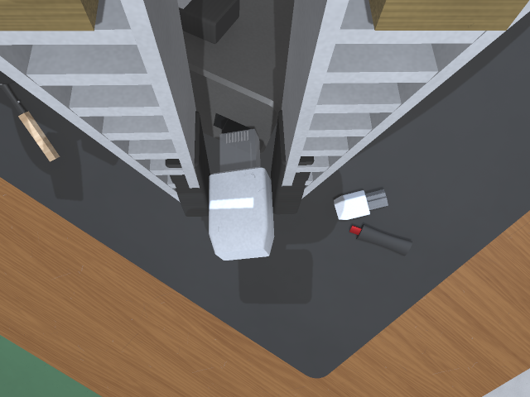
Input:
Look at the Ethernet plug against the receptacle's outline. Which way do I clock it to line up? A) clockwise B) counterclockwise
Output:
A
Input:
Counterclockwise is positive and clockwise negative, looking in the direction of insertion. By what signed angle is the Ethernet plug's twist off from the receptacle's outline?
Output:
+25.5°
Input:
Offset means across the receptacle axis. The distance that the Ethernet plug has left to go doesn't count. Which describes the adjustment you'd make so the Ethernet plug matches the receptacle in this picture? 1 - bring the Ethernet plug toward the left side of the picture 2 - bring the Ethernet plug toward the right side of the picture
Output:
1
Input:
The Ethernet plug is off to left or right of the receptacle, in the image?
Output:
Right
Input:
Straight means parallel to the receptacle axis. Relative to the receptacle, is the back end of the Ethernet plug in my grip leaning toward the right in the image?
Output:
Yes
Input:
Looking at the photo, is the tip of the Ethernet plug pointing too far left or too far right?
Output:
It's pointing too far left.
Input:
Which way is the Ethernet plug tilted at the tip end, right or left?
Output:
Left
